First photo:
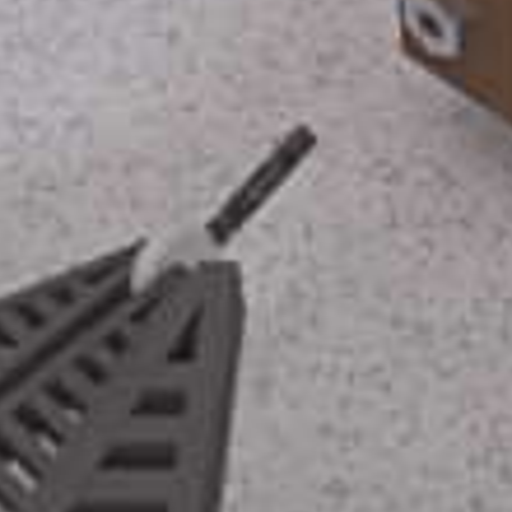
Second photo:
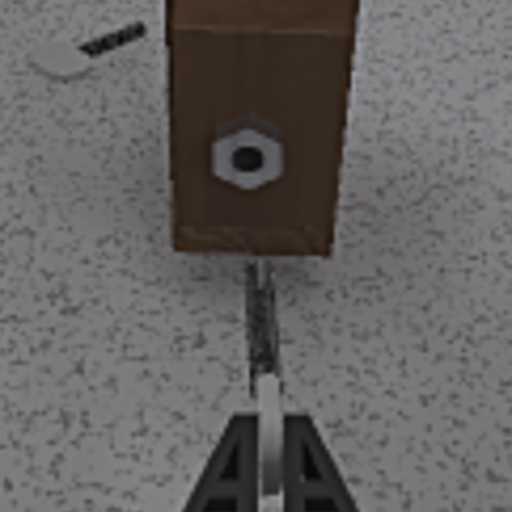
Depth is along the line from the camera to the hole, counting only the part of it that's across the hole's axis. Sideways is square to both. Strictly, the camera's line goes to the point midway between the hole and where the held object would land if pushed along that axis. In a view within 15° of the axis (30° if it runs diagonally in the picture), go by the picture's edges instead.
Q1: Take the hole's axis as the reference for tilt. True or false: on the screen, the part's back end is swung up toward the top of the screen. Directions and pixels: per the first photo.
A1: False
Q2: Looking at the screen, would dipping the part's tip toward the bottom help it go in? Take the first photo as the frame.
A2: Yes
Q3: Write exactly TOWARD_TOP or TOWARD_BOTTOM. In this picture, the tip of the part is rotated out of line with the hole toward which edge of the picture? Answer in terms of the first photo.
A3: TOWARD_TOP
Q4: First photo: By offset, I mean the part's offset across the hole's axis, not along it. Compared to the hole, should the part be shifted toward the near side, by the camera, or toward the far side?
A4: Toward the far side, 2 mm.
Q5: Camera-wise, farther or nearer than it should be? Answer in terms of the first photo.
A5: Nearer
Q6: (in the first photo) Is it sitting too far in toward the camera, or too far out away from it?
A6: Too far in toward the camera
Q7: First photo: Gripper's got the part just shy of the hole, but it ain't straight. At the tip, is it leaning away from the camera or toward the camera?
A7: Toward
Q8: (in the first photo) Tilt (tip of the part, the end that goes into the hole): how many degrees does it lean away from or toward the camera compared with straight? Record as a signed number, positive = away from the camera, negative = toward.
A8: -5°
